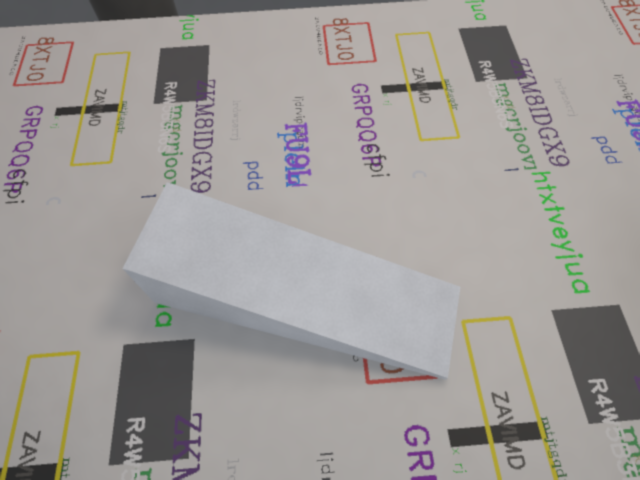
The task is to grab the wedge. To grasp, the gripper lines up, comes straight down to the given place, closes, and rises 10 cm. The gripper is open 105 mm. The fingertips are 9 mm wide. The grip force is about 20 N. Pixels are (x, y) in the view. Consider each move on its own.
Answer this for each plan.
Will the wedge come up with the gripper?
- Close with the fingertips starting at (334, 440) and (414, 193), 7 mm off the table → Yes
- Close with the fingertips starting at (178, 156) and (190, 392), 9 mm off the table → Yes
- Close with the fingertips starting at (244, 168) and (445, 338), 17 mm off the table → No
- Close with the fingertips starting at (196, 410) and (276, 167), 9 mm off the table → Yes
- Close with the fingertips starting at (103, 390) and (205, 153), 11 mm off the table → Yes
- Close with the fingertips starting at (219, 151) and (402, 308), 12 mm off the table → No
